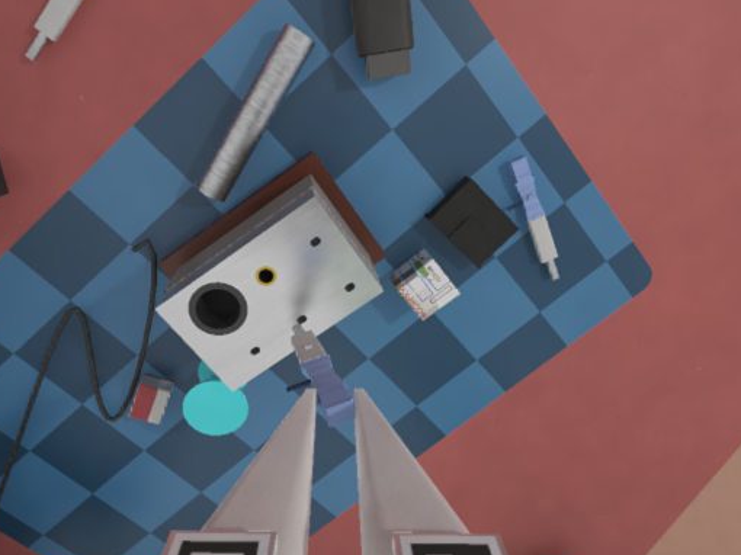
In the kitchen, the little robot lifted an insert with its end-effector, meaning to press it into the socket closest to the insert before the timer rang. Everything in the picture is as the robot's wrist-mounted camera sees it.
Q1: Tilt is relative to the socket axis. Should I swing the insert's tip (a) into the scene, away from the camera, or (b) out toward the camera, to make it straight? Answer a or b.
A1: b
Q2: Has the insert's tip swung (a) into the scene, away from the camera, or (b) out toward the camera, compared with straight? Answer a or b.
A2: a
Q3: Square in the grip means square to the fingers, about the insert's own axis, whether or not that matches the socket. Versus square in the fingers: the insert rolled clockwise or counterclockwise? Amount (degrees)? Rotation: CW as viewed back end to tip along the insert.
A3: Can't tell exactly from this view: probably between 13° clockwise and 24° counterclockwise. A closer look or another angle would help.
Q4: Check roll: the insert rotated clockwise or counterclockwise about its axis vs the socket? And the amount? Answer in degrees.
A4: Hard to tell from this view: probably between 27° clockwise and 10° counterclockwise. A closer look or another angle would help.
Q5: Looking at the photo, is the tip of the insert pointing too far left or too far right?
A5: It's pointing too far left.
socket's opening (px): (301, 319)
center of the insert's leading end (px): (297, 327)
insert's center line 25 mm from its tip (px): (308, 349)
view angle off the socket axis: 27°
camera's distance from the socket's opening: 20.1 cm
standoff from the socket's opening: 3.3 mm
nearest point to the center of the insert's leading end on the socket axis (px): (302, 323)
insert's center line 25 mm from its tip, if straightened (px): (297, 360)
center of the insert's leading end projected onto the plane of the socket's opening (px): (297, 323)
